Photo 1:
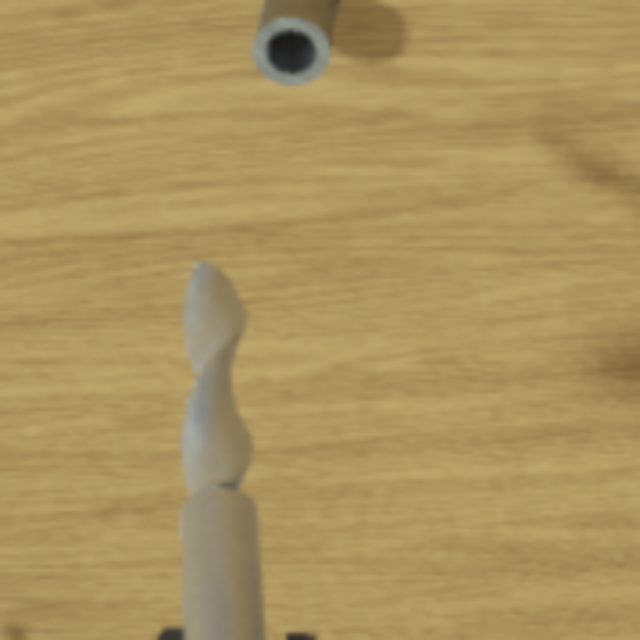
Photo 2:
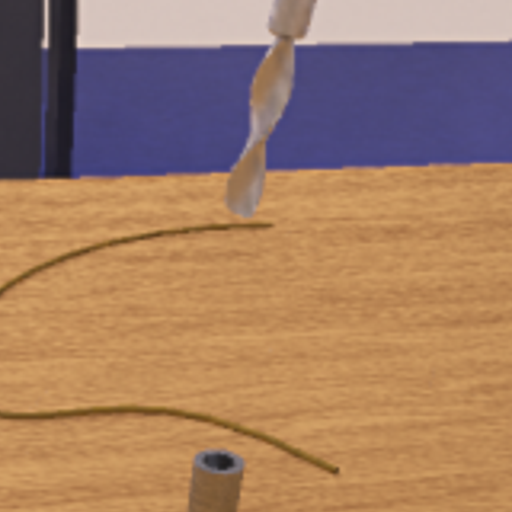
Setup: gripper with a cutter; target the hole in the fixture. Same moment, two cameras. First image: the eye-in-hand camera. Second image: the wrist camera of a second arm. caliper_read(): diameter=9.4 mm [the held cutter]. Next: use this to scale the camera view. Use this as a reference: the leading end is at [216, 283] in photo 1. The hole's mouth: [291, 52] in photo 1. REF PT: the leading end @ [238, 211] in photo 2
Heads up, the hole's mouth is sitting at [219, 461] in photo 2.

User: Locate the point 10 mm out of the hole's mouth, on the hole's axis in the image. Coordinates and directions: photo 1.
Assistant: [285, 78]
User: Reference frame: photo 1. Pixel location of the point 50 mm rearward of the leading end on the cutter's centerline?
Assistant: [221, 570]
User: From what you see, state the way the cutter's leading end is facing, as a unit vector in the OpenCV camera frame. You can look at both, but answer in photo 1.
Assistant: [-0.23, -0.70, 0.67]
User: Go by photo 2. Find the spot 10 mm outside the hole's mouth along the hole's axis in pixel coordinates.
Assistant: [223, 430]
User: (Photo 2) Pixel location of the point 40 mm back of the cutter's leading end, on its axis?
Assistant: [285, 37]
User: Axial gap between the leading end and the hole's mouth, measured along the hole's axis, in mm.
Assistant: 71.3 mm
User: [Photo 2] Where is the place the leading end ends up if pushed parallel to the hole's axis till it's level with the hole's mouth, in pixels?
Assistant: [204, 458]
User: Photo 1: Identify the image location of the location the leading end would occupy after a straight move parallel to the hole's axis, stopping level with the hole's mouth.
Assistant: [270, 43]
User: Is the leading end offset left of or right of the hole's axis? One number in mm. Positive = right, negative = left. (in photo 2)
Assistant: -4.3
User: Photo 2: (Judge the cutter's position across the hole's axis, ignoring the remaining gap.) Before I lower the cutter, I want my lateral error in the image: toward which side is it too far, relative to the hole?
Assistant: The left.
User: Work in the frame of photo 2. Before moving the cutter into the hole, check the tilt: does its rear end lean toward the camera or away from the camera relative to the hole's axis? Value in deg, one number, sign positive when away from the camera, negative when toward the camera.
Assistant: -0.3
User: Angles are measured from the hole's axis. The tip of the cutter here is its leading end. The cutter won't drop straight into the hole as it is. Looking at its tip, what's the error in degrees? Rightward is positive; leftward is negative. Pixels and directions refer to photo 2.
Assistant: -7.7°
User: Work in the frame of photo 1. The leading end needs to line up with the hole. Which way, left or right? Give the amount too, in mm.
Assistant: Right, 4.2 mm
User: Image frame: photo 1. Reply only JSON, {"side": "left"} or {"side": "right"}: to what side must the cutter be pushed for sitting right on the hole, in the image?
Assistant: {"side": "right"}
